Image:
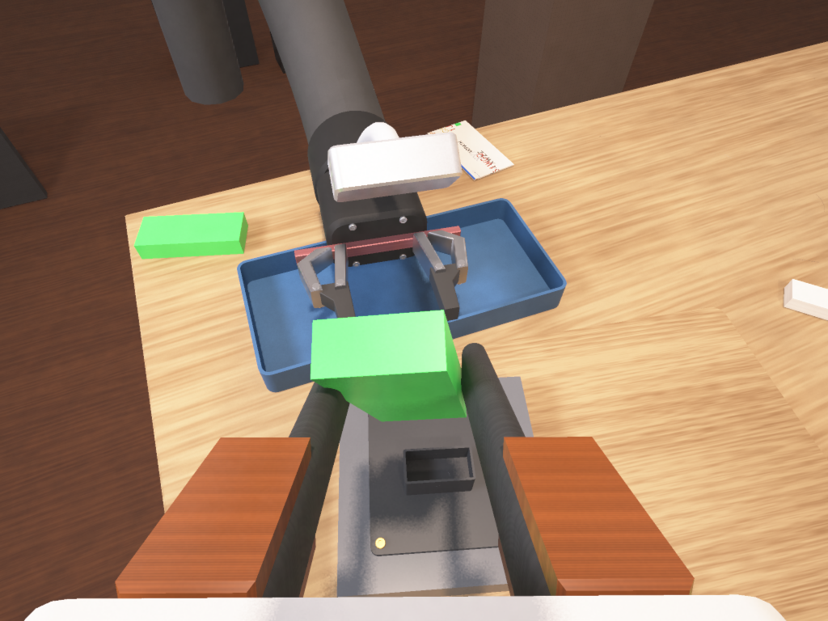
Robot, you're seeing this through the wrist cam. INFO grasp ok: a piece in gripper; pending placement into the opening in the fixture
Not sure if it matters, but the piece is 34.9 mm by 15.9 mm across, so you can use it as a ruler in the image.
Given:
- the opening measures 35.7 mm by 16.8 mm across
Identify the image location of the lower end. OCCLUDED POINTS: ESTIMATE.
[422, 400]
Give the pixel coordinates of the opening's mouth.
[438, 464]
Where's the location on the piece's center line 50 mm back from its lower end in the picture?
[401, 373]
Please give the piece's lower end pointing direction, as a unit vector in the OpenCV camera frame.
[0.15, 0.32, 0.93]
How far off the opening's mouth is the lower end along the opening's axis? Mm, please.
83 mm
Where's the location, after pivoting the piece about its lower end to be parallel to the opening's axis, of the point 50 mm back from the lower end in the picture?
[426, 330]
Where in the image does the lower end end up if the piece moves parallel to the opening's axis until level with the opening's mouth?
[419, 471]
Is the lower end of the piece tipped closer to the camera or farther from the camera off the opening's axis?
farther
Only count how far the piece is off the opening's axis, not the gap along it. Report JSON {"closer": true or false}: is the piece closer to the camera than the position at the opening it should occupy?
{"closer": true}
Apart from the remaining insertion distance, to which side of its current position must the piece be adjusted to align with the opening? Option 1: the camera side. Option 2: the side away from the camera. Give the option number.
2
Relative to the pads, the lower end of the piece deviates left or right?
right
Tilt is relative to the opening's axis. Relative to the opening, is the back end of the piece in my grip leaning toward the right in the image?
No
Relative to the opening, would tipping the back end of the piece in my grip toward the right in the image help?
Yes
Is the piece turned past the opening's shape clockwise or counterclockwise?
clockwise
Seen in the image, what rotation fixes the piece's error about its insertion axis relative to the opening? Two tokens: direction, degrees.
anticlockwise 4
